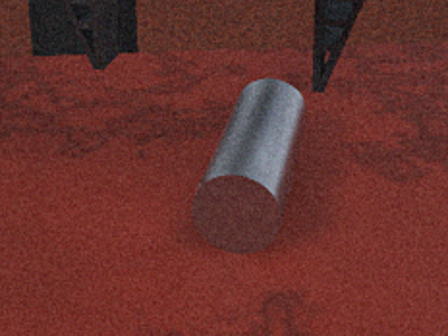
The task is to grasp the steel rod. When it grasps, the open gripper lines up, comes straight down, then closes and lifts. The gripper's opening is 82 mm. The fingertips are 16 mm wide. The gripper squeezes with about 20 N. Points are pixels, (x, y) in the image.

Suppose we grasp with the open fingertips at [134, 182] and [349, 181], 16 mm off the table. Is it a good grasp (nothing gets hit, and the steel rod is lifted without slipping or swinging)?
No.
